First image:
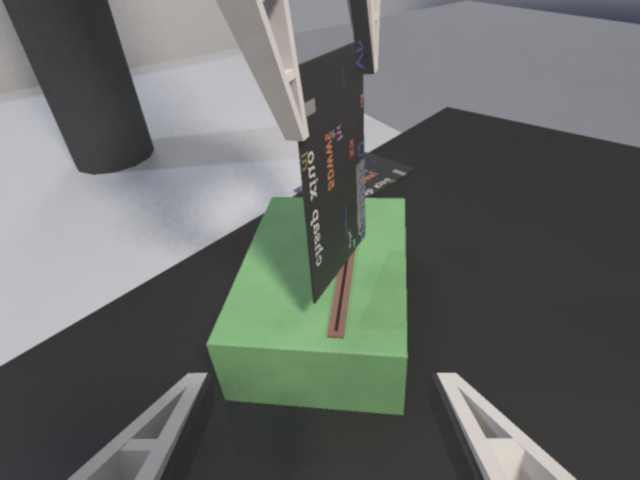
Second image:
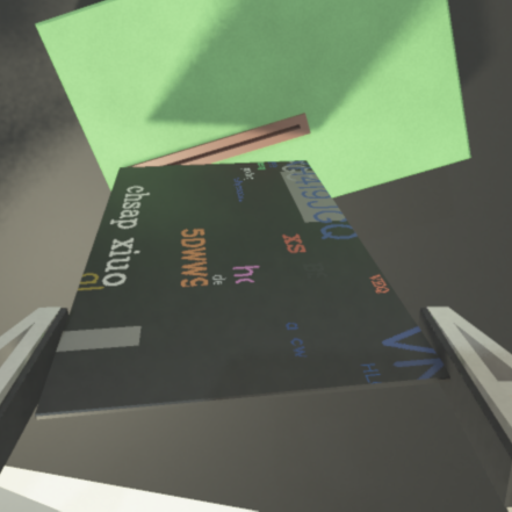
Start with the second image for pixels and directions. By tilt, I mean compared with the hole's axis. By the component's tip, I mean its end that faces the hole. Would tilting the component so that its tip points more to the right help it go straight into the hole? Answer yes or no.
yes

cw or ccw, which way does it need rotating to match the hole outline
ccw

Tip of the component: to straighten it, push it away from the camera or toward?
Toward
